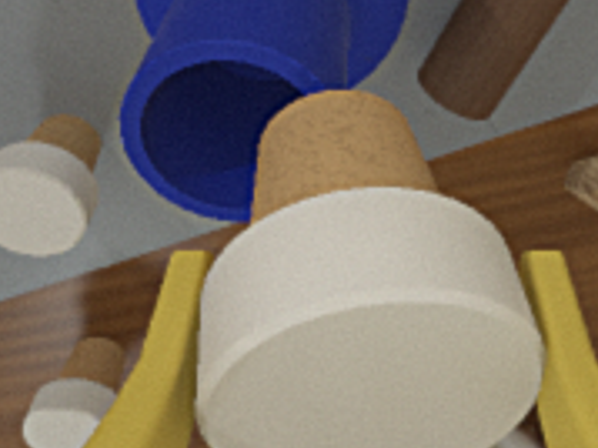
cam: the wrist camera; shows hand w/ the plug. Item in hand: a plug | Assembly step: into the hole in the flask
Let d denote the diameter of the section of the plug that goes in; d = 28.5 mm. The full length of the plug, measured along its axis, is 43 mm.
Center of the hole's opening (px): (232, 139)
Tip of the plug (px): (336, 151)
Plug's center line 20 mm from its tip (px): (352, 248)
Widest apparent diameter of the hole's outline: 184 px
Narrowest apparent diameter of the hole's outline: 146 px
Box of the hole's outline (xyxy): [140, 60, 322, 208]
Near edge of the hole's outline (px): (241, 61)
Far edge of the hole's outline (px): (224, 207)
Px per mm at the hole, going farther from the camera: 5.0
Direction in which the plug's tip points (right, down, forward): [-0.14, -0.60, 0.79]
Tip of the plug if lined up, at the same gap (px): (229, 147)
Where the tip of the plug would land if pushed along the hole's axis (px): (337, 143)
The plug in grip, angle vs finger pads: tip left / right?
Left
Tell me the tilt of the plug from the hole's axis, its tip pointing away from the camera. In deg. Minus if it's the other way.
-4
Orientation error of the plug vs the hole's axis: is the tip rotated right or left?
Left
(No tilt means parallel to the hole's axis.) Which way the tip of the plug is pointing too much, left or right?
It points too much to the left.
